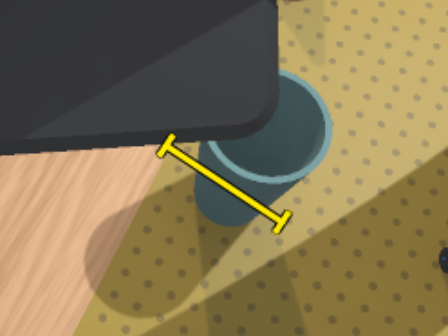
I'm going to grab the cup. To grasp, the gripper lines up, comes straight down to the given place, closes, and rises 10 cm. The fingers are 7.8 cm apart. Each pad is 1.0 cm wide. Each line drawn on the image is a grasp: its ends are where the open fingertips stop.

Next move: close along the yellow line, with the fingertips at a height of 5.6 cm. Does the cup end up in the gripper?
Yes.
